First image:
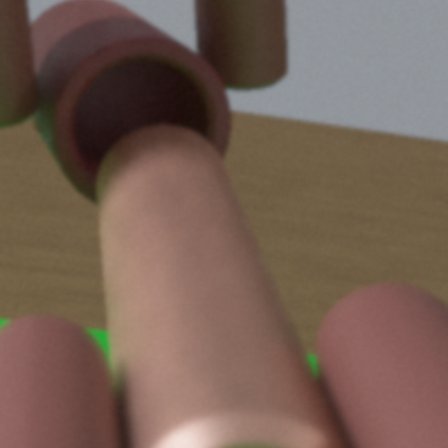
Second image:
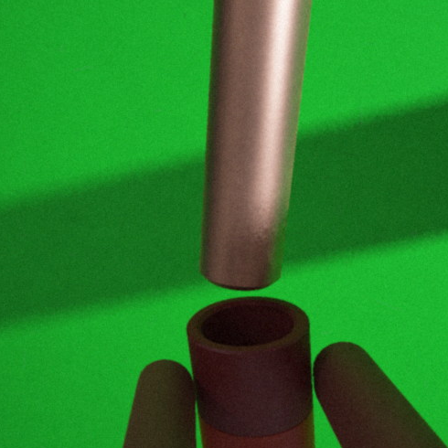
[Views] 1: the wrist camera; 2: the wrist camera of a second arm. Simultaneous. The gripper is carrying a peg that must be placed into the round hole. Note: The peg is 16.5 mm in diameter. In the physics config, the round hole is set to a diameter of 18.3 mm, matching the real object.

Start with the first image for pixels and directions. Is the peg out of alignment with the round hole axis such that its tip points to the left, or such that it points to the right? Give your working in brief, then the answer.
Tip at [161, 184]
50 mm back along its center line: [202, 348]
If it were straight, that would be at [293, 335]
The difference has a component of 87.6 px to the left
At about 10.9 px/mm, that's 87.6 / 10.9 = 8.0 mm
Its rear end leans asin(8.0 / 50) = 9° that way, so its tip points to the right
Answer: Right
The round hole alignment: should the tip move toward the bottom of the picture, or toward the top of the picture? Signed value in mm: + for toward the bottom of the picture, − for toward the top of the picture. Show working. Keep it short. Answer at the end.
Tip at [161, 184], round hole at [142, 127]
Gap along the axis ≈ 7.0 mm
Pushed straight in, it lands at [149, 170]
Its miss has a component of 42.9 px toward the bottom of the picture
Scale that way ≈ 7.31 px/mm
Offset = 42.9 / 7.31 = 5.9 mm
Answer: -5.9
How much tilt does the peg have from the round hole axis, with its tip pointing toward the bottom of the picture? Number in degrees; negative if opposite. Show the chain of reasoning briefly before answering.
Tip at [161, 184]
50 mm back along its center line: [202, 348]
If it were straight, that would be at [293, 335]
The difference has a component of 13.4 px toward the bottom of the picture
At about 10.44 px/mm, that's 13.4 / 10.44 = 1.3 mm
Its rear end leans asin(1.3 / 50) = 1° that way, so its tip points toward the top of the picture
Answer: -1
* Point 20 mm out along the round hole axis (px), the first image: [180, 166]
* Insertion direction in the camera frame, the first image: [-0.07, -0.20, 0.98]
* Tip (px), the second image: [238, 277]
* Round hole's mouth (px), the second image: [246, 321]
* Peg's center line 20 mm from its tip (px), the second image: [246, 181]
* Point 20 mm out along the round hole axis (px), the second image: [237, 225]
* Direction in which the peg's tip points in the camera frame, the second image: [-0.02, 0.94, 0.35]
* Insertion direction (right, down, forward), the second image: [0.14, 0.93, 0.34]
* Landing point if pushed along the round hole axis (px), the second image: [241, 308]
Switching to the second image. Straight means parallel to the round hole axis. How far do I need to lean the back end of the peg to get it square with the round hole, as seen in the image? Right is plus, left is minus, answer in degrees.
-9°
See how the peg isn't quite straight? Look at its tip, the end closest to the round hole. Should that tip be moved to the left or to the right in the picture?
Right
